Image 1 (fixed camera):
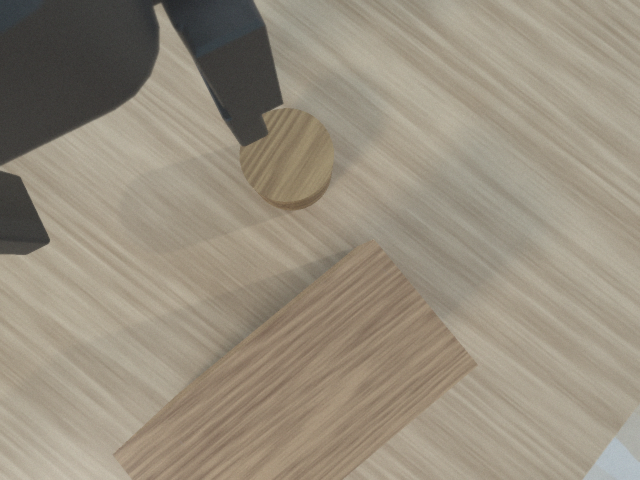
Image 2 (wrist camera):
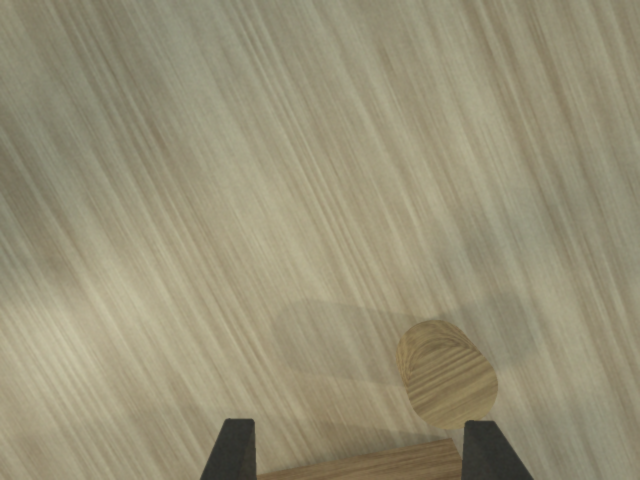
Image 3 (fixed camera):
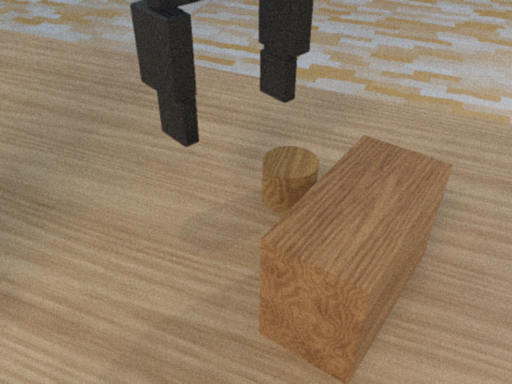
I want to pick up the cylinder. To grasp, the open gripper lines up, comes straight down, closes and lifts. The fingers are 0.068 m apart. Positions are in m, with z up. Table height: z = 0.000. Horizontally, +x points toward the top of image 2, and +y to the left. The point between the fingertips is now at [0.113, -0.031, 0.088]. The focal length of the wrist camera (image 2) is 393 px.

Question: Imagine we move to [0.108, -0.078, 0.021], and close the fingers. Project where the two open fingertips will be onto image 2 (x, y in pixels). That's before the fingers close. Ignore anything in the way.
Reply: [374, 368] and [511, 369]

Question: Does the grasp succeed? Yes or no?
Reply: Yes
